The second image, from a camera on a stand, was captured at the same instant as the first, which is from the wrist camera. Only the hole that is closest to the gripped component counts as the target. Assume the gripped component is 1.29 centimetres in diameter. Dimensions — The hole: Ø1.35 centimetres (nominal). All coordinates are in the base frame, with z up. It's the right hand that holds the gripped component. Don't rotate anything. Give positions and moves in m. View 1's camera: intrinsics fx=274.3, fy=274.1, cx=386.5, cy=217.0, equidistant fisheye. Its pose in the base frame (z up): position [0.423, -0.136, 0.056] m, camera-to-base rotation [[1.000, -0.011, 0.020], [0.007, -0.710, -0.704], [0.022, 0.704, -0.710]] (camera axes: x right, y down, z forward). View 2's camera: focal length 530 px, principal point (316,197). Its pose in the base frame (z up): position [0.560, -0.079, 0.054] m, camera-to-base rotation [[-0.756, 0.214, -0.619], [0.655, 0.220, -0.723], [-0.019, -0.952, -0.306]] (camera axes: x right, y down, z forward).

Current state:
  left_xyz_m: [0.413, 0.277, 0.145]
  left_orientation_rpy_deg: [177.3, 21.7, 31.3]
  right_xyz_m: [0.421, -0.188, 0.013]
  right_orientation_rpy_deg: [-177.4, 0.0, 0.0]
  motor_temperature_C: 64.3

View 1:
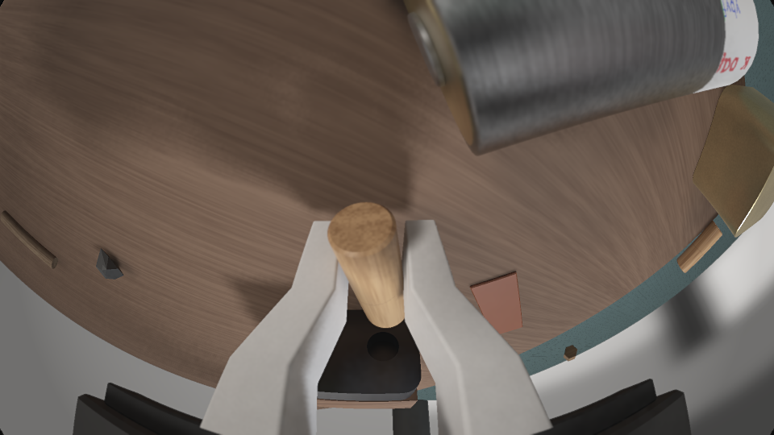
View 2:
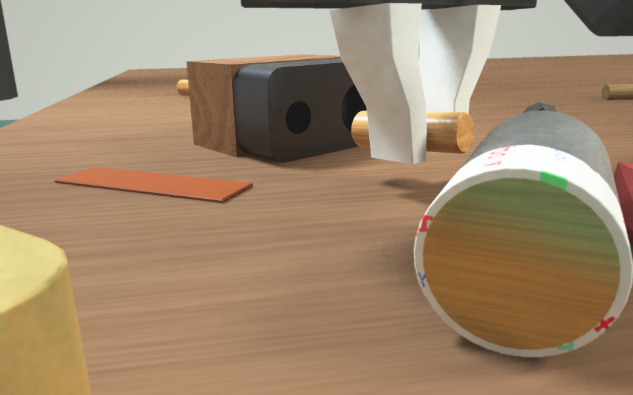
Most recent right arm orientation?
[-177.4, 0.0, 0.0]

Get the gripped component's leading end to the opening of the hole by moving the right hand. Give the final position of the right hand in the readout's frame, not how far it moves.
[0.420, -0.226, 0.013]

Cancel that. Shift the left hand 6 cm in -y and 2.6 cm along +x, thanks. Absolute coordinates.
[0.439, 0.217, 0.145]
